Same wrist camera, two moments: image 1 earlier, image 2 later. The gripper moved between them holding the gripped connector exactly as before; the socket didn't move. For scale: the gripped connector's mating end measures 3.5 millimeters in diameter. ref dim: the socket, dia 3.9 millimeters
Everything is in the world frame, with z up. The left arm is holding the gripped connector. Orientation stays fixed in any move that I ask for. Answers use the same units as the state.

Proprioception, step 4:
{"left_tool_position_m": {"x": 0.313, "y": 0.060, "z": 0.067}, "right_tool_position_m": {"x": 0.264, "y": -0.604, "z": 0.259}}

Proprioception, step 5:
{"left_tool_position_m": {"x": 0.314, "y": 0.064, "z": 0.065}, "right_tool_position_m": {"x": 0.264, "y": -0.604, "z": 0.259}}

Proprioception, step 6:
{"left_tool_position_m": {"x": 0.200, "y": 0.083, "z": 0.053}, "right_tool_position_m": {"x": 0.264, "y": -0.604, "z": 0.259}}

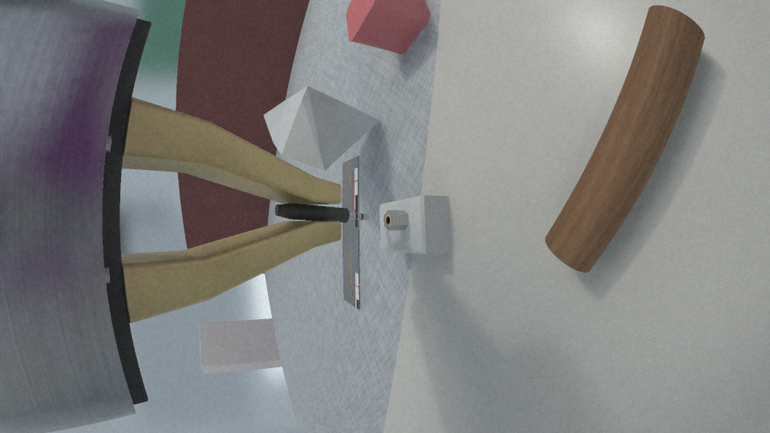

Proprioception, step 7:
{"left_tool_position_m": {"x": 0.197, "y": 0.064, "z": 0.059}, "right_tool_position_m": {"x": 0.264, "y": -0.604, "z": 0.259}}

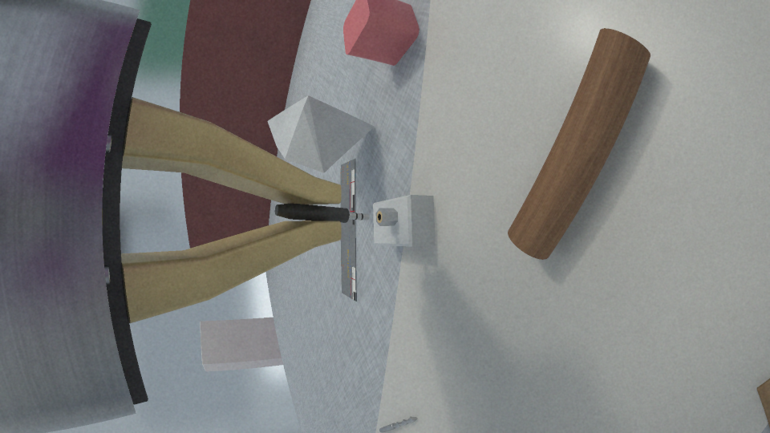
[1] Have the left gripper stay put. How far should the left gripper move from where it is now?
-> {"x": 0.000, "y": 0.000, "z": 0.000}
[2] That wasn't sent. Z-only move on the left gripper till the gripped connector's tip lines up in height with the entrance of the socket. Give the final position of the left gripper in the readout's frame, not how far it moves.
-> {"x": 0.197, "y": 0.064, "z": 0.052}
